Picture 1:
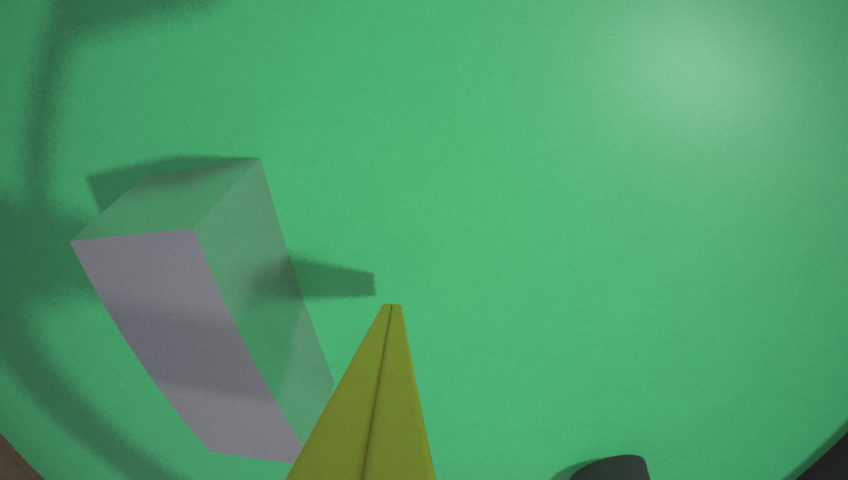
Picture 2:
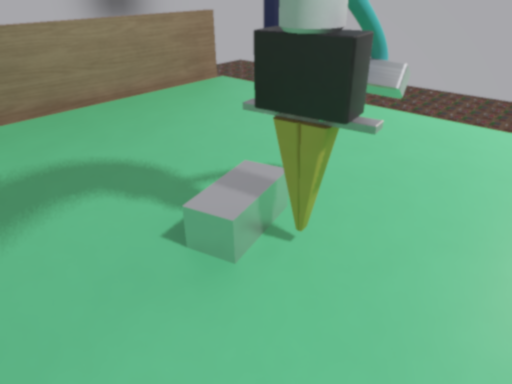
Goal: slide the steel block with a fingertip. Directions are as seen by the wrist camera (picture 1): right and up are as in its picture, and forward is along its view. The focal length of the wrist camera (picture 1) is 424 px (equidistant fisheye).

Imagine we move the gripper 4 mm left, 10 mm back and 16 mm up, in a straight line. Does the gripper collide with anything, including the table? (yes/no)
no

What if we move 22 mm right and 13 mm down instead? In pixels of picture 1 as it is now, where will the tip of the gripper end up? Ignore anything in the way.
(464, 355)

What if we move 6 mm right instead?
(412, 313)
